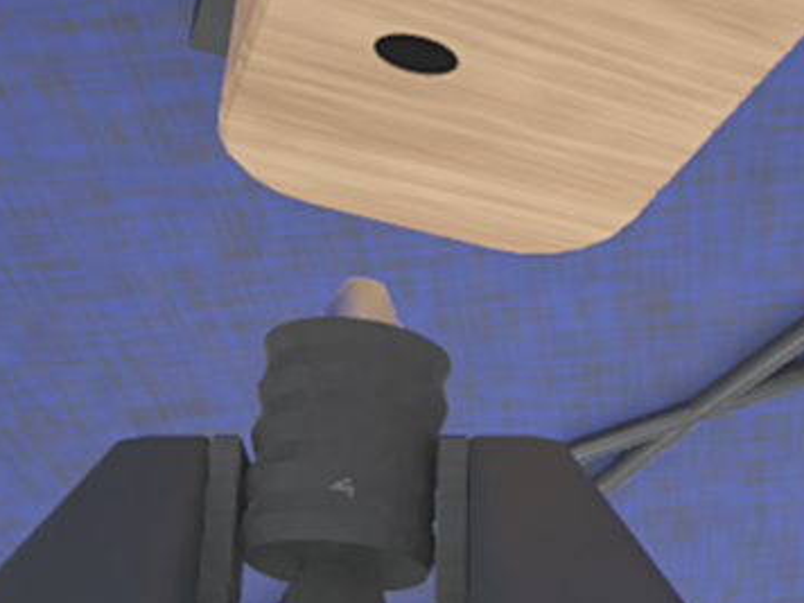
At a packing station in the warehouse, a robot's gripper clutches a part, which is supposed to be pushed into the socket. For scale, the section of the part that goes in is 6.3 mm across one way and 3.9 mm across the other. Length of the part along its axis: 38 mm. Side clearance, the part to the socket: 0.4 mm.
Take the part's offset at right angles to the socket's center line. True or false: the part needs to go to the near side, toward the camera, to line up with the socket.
True
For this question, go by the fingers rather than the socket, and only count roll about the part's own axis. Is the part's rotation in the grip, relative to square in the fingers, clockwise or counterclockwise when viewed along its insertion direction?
Clockwise
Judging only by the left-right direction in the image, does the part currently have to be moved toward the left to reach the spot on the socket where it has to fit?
No
